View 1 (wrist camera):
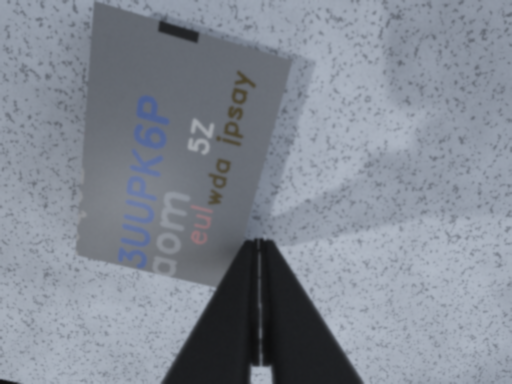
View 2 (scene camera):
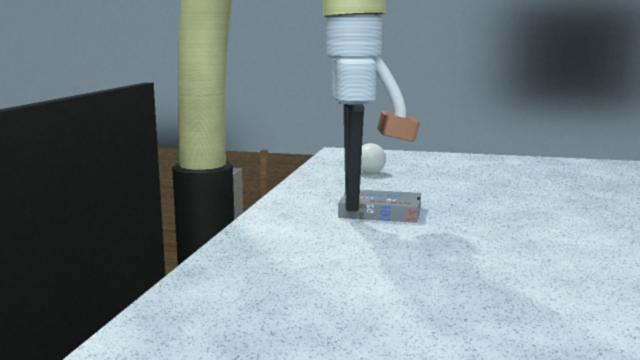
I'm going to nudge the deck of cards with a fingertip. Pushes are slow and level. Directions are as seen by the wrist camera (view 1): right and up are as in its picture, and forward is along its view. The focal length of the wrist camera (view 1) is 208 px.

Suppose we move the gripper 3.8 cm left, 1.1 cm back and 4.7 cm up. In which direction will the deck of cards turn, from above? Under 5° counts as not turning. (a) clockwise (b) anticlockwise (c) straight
c
